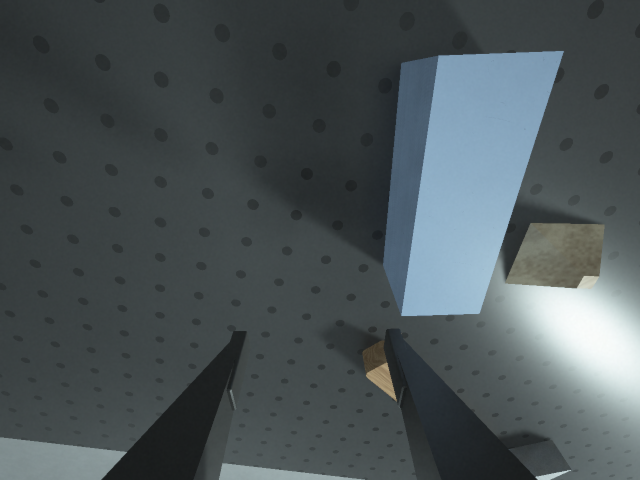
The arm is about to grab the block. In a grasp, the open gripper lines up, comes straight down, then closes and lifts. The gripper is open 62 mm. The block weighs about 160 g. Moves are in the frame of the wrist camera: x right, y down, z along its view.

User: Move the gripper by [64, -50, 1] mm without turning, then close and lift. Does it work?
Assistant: Yes.
